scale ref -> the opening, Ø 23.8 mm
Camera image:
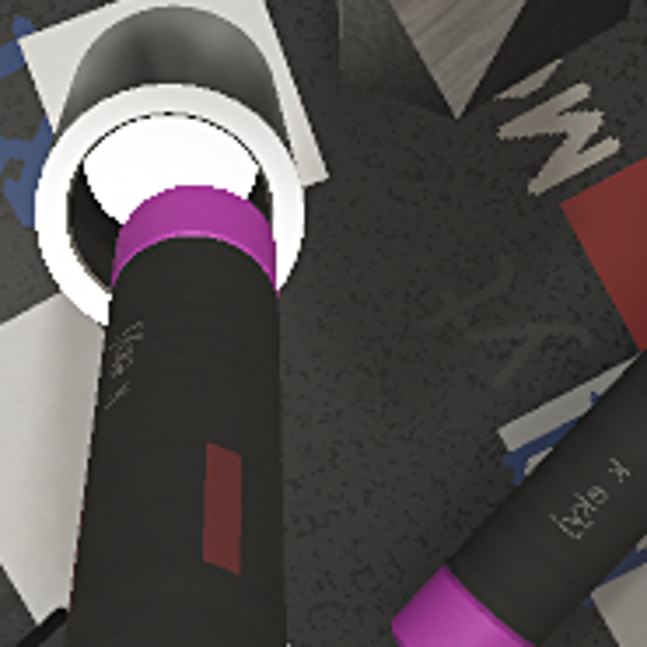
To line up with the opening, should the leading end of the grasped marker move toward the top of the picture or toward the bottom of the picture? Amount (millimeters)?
Up, 2.1 mm
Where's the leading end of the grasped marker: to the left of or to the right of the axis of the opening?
Right
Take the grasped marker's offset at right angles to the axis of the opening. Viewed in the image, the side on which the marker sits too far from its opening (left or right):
Right
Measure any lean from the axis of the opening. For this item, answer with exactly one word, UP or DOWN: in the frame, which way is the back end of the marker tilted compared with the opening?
DOWN
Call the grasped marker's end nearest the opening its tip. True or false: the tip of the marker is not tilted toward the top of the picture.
False
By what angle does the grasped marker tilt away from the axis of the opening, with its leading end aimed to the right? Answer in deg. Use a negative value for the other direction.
1
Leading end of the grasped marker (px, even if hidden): [196, 251]
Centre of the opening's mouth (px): [168, 214]
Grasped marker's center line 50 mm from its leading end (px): [182, 497]
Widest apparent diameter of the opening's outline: 200 px
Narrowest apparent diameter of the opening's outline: 191 px
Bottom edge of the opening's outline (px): [165, 309]
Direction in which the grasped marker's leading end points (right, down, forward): [0.18, -0.43, 0.89]
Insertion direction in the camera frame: [0.16, -0.22, 0.96]
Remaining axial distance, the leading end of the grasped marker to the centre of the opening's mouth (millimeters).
Hard to tell from nearly end-on: roughly 4 to 29 mm. A look from the side would settle it.
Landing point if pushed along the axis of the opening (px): [196, 232]
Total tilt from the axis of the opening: 13 degrees
